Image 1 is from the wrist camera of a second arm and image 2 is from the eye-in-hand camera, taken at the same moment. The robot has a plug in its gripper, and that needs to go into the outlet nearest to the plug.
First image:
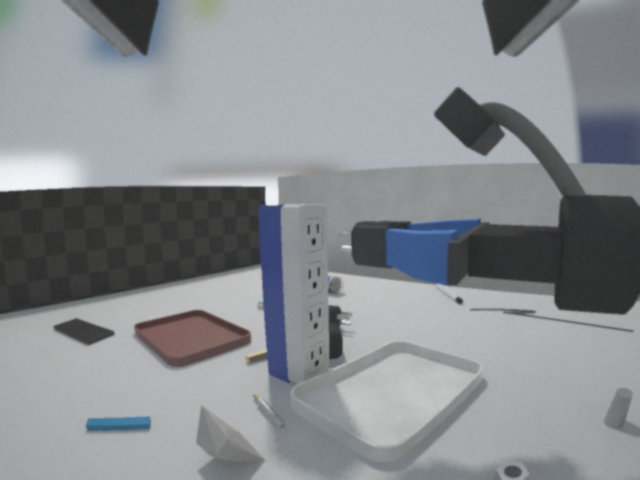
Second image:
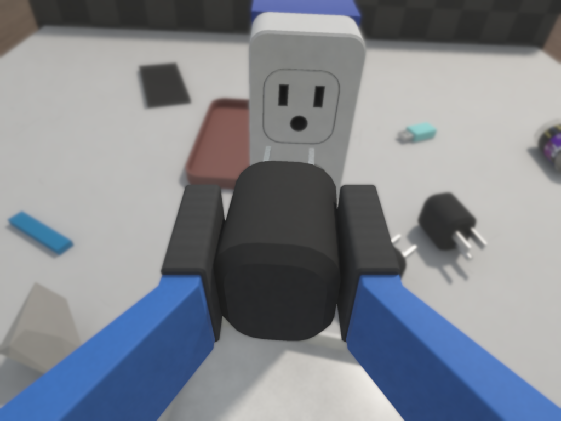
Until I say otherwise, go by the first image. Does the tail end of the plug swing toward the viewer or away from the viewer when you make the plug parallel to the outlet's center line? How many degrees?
5 degrees away
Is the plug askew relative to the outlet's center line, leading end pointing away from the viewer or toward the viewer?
away
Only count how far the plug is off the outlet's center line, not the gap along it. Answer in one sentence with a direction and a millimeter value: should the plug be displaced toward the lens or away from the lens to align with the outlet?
It should be displaced 3.6 mm away from the lens.
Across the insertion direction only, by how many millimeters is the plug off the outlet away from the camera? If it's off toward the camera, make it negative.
-3.6 mm
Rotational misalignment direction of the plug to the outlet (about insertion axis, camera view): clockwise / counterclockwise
counterclockwise
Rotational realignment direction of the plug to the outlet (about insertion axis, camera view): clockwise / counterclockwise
clockwise
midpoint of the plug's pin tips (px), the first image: (342, 241)
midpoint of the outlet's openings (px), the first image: (313, 234)
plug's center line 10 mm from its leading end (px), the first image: (352, 242)
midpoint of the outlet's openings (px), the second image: (300, 109)
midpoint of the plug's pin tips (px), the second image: (289, 169)
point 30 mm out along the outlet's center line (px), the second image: (303, 156)
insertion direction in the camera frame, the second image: [0.00, -0.67, 0.74]
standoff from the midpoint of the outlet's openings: 32.3 mm
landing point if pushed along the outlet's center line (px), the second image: (288, 117)
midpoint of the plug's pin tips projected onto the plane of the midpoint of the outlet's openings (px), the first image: (310, 239)
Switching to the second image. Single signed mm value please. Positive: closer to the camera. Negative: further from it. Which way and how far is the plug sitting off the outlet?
-3.1
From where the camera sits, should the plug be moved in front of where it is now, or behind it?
in front
